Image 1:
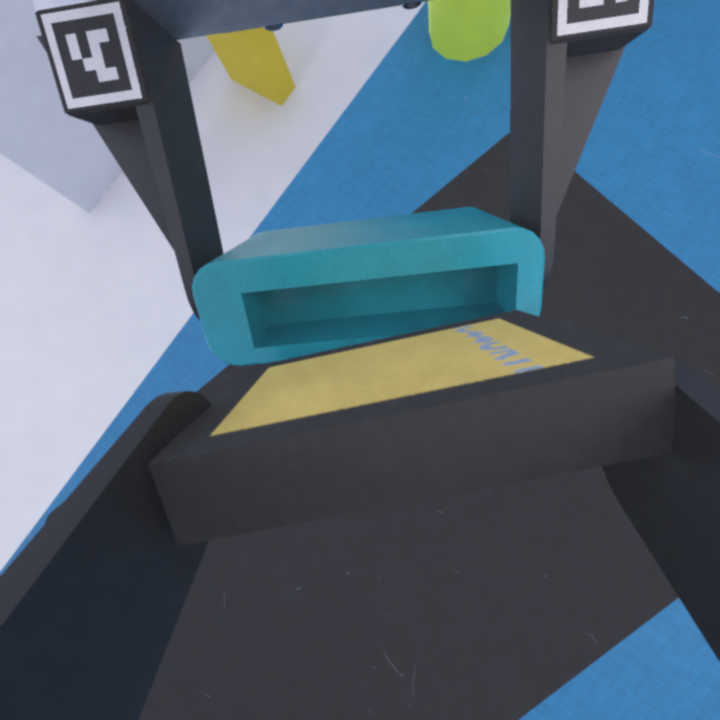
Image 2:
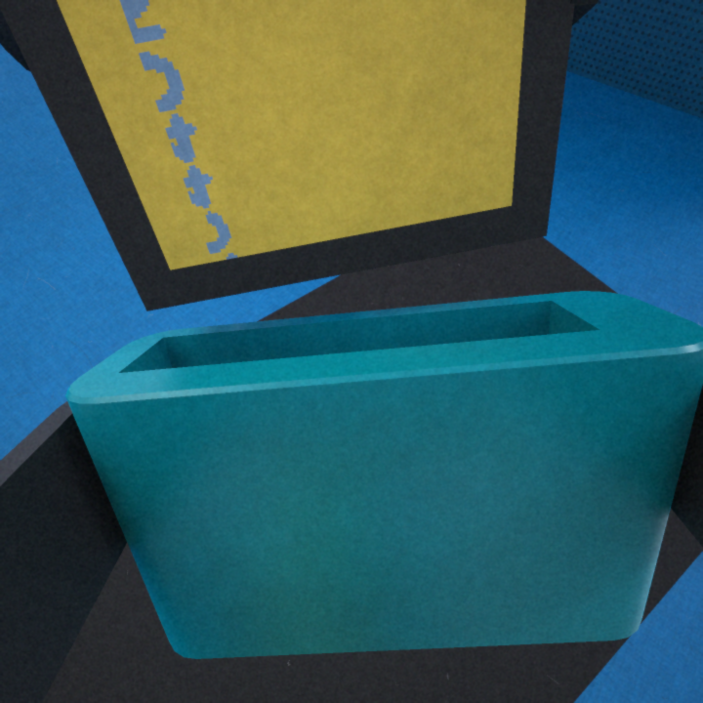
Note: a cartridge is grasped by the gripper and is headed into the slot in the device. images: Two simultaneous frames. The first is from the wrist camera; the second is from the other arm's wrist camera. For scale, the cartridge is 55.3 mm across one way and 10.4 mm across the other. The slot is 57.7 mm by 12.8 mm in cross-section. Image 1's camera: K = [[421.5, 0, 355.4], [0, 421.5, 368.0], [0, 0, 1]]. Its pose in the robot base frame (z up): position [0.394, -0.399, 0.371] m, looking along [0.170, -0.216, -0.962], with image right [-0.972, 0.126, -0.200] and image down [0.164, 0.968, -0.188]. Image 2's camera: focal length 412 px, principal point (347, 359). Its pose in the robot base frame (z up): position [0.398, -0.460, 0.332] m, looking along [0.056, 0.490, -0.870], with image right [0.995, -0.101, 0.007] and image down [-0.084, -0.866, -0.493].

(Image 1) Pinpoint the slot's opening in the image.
(378, 308)
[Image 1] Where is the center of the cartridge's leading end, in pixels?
(385, 363)
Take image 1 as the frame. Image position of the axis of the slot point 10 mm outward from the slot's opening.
(379, 324)
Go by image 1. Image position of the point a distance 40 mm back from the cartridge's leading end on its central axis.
(406, 445)
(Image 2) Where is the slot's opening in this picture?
(351, 334)
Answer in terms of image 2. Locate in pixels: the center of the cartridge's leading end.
(343, 260)
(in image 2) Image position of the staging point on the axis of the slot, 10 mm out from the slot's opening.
(342, 258)
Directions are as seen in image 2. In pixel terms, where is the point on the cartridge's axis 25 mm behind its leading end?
(308, 49)
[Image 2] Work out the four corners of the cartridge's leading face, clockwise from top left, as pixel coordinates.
(166, 281), (513, 215), (546, 236), (147, 311)
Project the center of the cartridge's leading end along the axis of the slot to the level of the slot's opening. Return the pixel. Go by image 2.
(349, 314)
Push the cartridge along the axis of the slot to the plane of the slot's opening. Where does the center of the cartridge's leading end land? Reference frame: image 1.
(384, 347)
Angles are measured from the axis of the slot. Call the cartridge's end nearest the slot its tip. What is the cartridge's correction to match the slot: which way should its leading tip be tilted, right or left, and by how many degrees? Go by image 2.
Left, 3 degrees
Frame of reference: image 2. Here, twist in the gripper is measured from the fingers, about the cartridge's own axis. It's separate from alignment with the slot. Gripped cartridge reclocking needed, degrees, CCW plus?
-6°
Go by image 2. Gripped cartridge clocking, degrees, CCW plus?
+6°
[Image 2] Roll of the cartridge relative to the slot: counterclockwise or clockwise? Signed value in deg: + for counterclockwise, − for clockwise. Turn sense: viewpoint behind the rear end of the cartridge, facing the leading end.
6
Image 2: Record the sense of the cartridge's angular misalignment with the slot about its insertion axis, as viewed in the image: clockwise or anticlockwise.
anticlockwise
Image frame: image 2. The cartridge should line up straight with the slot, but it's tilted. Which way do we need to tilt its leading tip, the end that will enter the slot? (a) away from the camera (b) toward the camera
b
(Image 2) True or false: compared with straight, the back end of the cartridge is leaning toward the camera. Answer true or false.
true
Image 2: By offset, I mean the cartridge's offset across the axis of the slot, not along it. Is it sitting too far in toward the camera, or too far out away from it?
Too far out away from it
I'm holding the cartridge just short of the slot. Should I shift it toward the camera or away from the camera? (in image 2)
I should shift it toward the camera.
